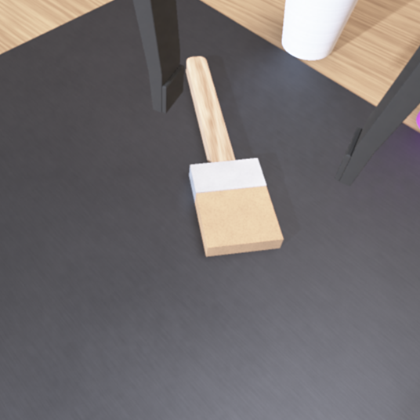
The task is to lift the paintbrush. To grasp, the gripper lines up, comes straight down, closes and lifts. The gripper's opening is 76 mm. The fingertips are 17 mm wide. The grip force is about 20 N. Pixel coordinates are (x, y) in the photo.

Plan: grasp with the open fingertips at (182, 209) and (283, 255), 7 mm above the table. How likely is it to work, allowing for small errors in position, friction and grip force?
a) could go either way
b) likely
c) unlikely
a
